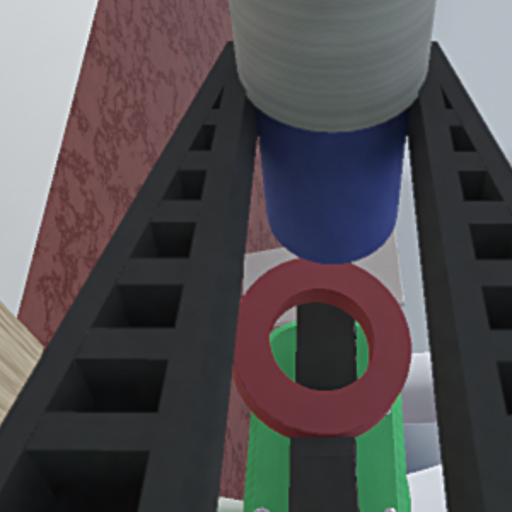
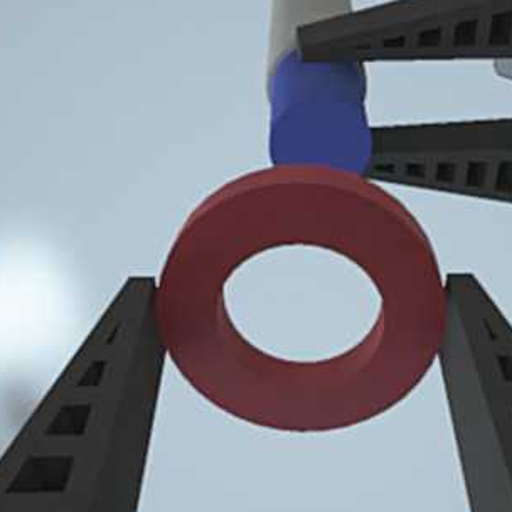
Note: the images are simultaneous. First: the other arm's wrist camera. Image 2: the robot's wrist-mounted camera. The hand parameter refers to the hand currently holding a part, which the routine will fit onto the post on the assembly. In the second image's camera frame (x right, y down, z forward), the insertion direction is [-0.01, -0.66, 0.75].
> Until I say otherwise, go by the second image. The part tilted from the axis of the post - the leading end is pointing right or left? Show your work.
Leading end at [302, 296]
10 mm back along its center line: [299, 328]
If it were straight, that would be at [303, 336]
The difference has a component of 3.1 px left
At about 6.46 px/mm, that's 3.1 / 6.46 = 0.5 mm
Its back end leans asin(0.5 / 10) = 3° that way, so its leading end points right
Answer: right

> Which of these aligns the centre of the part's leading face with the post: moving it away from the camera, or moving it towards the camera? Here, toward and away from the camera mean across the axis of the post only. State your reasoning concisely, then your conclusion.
The second image: leading end at [302, 296], post at [319, 147]
The first image: leading end at [322, 337], post at [332, 207]
Let g be the gap along the axis, d the offset away from the second image's camera, and s the offset to the right in the second image
s ≈ -4.4 mm
In the second image it looks 23.6 mm out along the axis: 0.43 g + 0.9 d + 0.03 s = 23.6
In the first image it looks 31.7 mm out along the axis: 0.59 g + 0.03 d + 0.81 s = 31.7
Solving: g = 59.9 mm, d = -2.2 mm
Answer: away

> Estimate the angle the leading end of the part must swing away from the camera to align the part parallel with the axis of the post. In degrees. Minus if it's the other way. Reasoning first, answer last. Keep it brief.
If it were straight, the part would be seen about 38° from end-on
It's seen about 29° from end-on
Its back end leans 38 - 29 = 9° towards the camera, so its leading end points away from the camera
Answer: -9
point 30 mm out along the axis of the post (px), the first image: [332, 291]
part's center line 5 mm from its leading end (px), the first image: [320, 345]
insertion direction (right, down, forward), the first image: [-0.01, -0.71, -0.71]
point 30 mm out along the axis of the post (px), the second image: [323, 215]
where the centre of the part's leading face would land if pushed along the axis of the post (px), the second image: [300, 138]
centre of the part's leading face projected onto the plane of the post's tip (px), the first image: [319, 188]

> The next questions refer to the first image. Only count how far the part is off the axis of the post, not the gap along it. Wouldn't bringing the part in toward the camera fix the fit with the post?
Yes

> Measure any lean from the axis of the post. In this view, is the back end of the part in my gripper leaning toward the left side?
Yes

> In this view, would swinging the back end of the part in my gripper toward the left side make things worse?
Yes
